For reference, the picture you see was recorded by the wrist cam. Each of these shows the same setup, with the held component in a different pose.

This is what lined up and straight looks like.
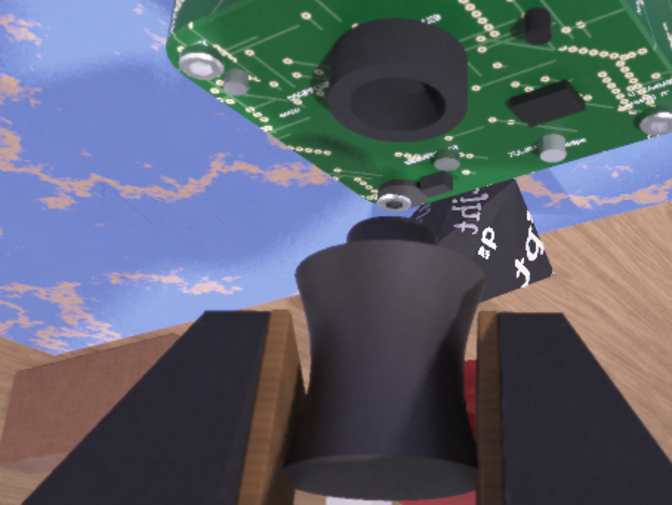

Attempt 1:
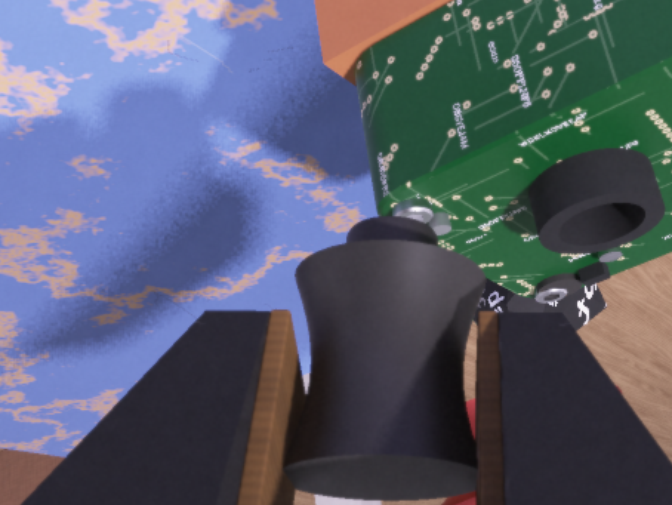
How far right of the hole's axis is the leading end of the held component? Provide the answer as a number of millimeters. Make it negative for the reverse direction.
-26

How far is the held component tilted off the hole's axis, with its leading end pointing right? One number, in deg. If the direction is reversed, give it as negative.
10

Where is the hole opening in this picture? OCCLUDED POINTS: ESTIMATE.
[602, 224]

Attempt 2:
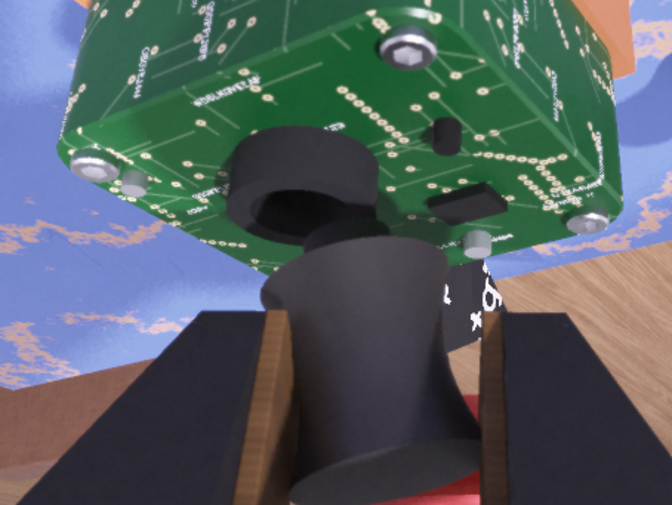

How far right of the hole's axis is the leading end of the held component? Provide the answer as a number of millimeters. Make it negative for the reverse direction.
6

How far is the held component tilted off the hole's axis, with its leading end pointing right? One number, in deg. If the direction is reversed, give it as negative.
-13

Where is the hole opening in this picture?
[302, 214]

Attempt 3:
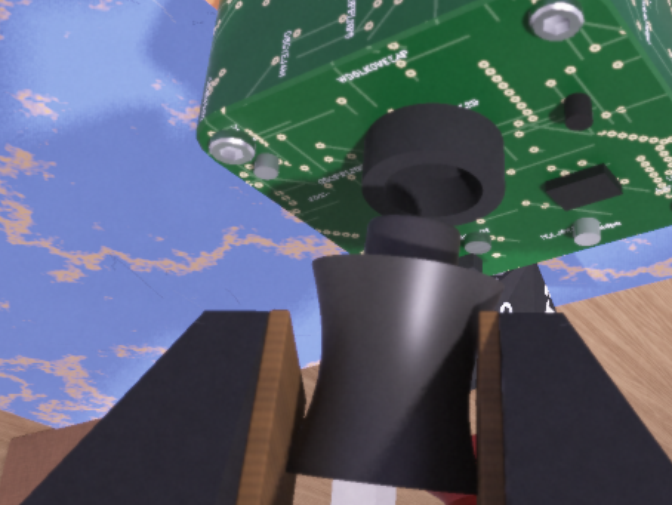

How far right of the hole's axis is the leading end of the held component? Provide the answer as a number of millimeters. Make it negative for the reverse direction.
-2

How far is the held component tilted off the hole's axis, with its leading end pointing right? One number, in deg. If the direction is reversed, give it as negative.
6

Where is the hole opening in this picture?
[433, 191]

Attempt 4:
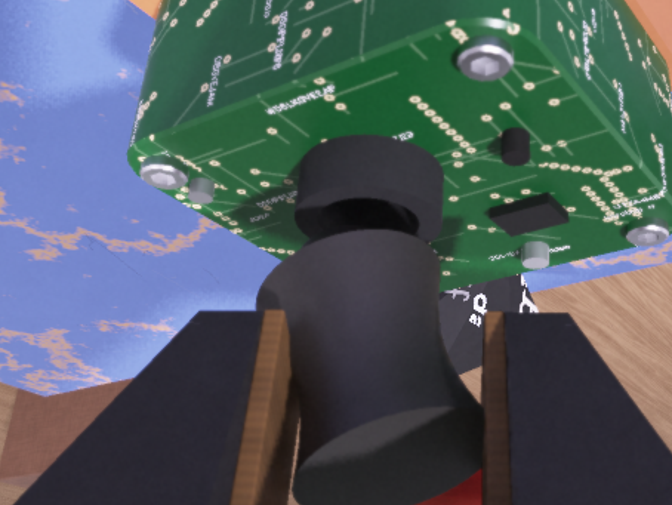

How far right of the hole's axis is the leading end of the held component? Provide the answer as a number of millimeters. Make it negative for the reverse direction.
-3

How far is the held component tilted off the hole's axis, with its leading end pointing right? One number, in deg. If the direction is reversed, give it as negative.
-16

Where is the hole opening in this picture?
[368, 222]

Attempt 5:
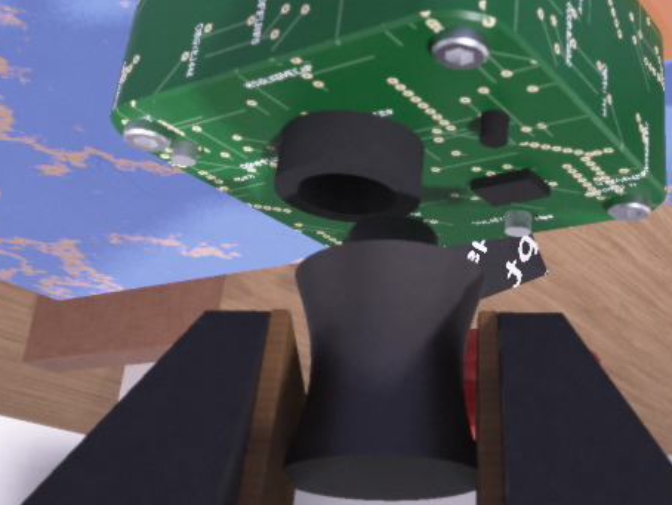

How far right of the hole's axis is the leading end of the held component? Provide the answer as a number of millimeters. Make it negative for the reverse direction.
6

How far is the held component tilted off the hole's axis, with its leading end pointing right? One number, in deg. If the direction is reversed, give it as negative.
-3

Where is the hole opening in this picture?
[347, 195]

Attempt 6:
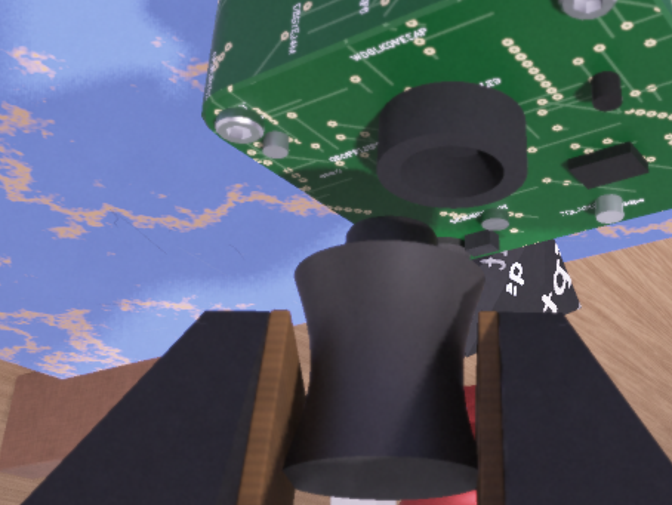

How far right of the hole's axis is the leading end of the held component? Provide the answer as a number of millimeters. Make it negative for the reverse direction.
-7

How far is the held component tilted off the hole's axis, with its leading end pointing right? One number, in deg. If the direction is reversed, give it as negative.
0

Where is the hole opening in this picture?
[452, 173]
